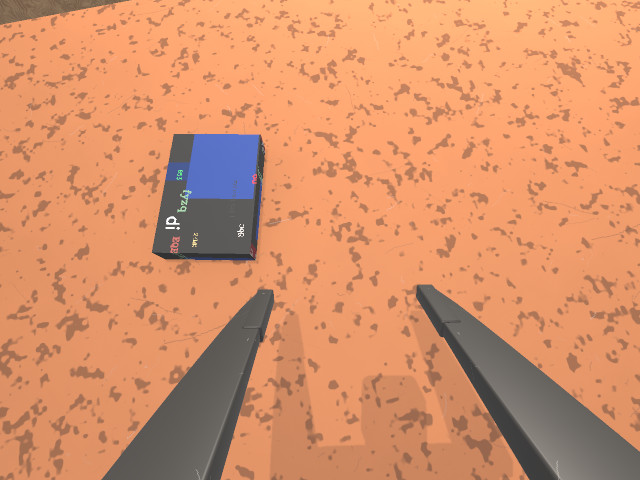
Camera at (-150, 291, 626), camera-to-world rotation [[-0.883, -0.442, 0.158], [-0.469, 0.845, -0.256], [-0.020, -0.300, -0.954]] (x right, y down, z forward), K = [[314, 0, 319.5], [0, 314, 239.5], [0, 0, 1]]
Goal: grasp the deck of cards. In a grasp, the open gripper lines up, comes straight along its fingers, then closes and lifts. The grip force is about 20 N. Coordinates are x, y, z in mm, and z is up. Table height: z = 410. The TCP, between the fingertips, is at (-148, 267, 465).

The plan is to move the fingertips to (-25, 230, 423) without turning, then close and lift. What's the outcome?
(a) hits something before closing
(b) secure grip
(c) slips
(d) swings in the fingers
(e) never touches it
b

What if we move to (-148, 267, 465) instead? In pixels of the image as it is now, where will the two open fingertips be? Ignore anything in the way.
(274, 295) and (416, 291)

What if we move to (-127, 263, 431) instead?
(257, 281) and (373, 277)

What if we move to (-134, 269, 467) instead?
(249, 285) and (391, 281)

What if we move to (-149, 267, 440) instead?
(282, 302) and (405, 298)

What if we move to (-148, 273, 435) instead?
(276, 311) and (398, 307)

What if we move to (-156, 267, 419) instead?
(297, 311) and (408, 308)
